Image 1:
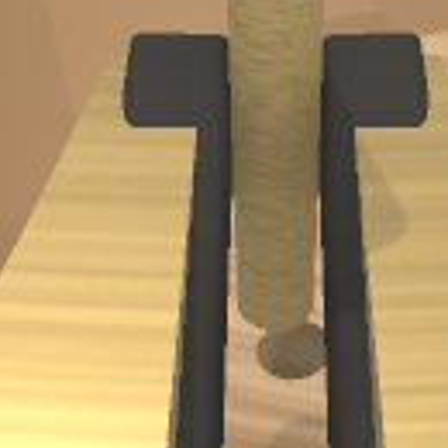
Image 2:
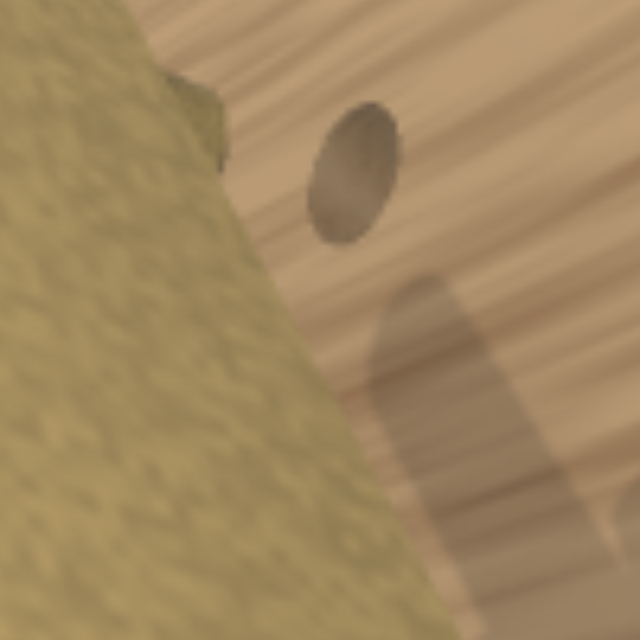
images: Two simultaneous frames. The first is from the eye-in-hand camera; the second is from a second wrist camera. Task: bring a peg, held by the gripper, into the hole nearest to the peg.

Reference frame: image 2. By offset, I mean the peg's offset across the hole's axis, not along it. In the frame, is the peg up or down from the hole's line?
It's down from the line in the frame.
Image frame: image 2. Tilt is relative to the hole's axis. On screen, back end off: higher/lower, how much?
Higher, 5°
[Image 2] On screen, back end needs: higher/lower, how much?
Lower, 5°
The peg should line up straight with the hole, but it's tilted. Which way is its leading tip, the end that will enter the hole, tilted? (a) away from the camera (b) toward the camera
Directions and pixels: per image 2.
a
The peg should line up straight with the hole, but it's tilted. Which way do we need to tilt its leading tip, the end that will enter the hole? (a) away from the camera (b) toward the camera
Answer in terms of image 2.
b
